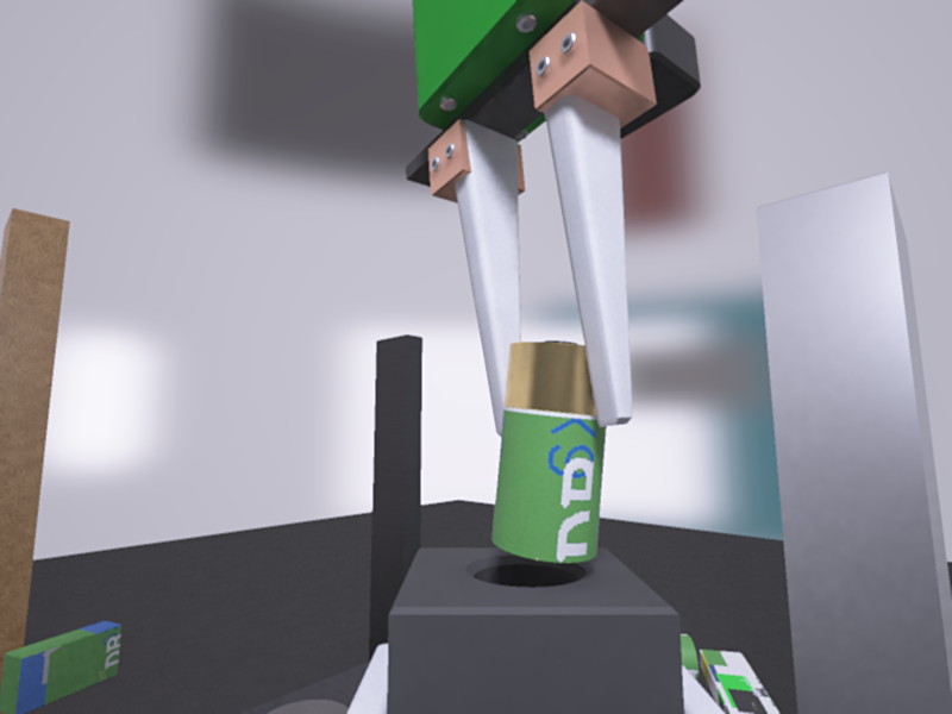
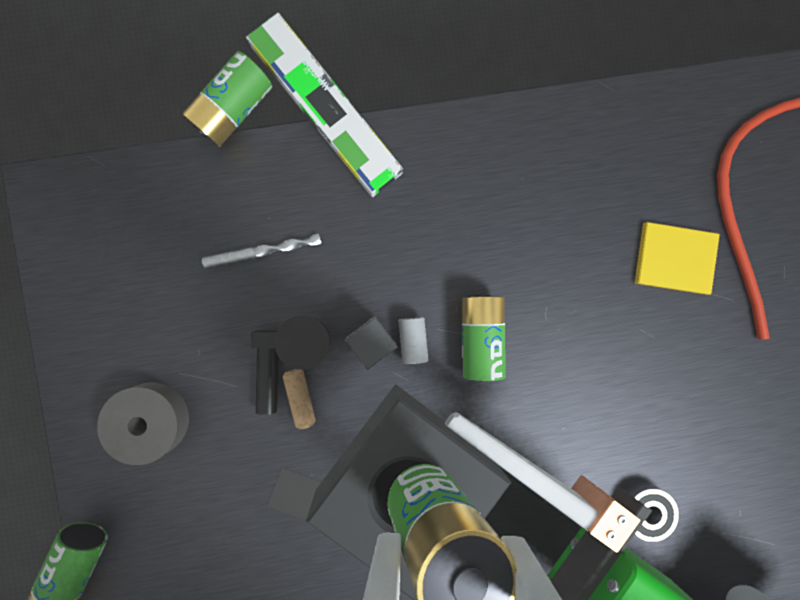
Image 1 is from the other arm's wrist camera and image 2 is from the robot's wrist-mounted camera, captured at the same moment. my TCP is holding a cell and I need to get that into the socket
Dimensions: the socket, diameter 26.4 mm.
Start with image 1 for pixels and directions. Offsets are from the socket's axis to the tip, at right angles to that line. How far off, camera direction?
2.7 mm too close to the camera.
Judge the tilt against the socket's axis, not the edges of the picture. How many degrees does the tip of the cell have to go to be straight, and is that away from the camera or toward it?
4°, toward the camera
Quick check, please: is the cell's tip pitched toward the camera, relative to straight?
No
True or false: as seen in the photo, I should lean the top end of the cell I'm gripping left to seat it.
True
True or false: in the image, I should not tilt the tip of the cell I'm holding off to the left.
True
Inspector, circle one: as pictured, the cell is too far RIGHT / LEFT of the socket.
Right
